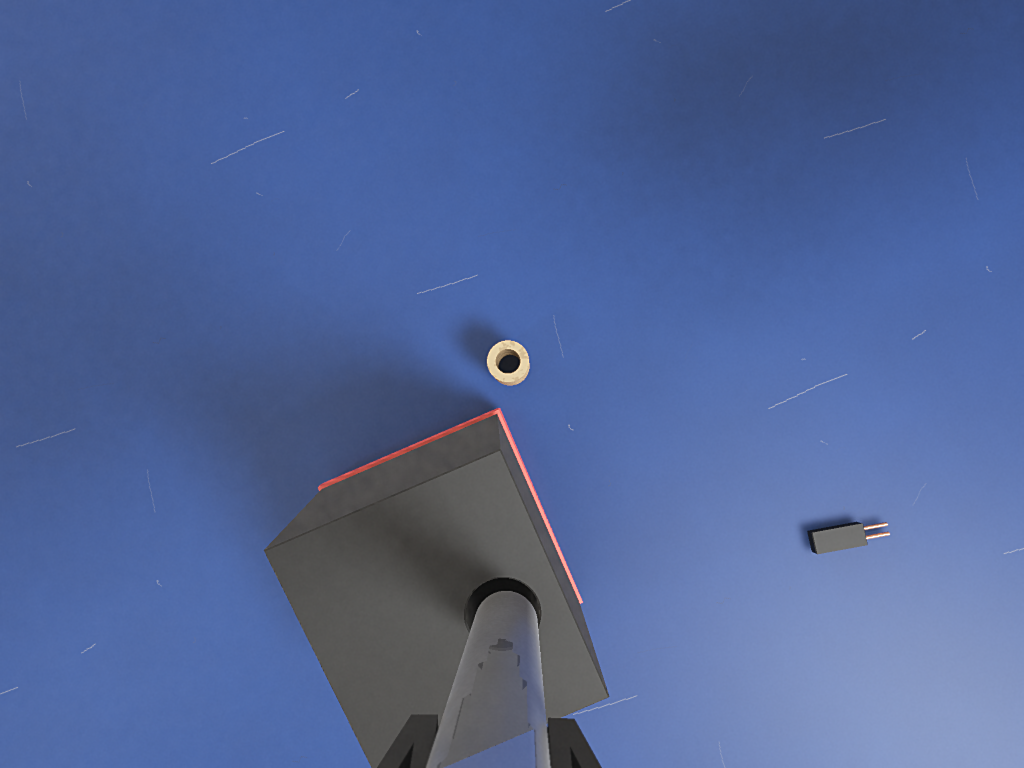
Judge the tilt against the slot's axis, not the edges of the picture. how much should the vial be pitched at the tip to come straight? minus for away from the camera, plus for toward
+14°
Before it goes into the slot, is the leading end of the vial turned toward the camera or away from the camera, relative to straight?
away
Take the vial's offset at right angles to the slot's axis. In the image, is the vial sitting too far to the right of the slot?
Yes
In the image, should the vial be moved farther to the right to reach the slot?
No
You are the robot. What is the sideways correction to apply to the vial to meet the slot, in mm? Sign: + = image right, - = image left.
-0.8 mm
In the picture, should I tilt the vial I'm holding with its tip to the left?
Yes
